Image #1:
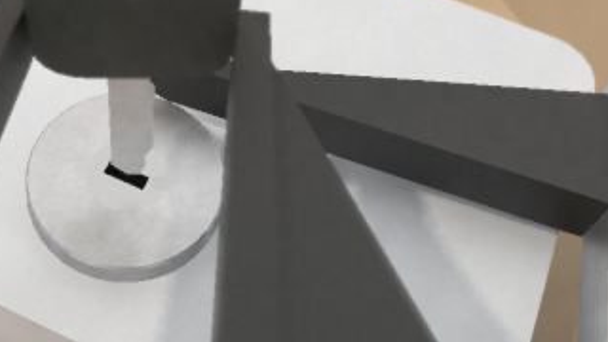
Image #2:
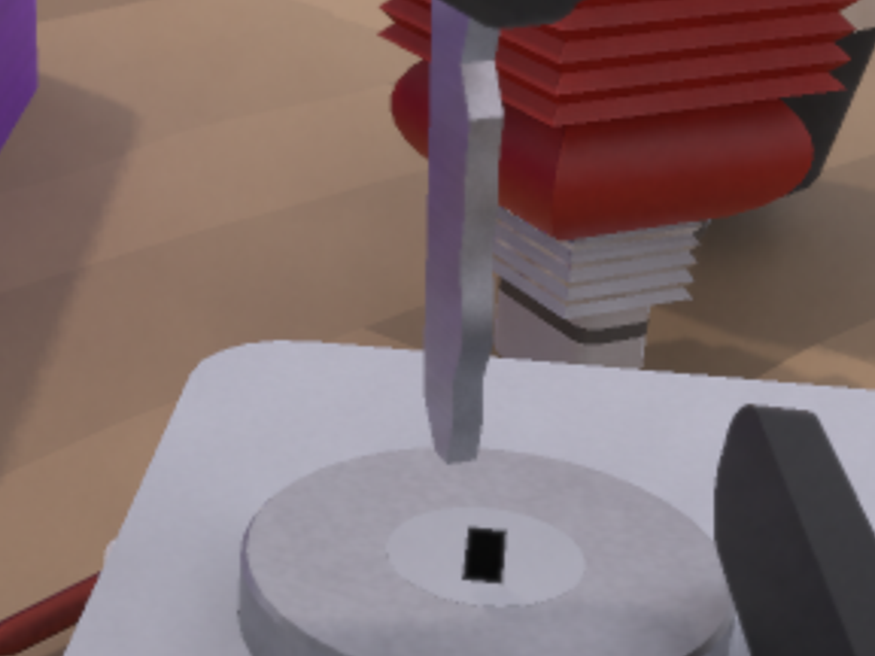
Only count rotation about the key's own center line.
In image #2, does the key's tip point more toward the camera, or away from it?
Away

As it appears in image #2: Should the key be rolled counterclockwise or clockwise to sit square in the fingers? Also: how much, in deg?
Clockwise, 7°

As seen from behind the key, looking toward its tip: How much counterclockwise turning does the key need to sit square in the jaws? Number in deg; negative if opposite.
-7

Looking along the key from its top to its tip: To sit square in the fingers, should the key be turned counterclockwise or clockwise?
Clockwise
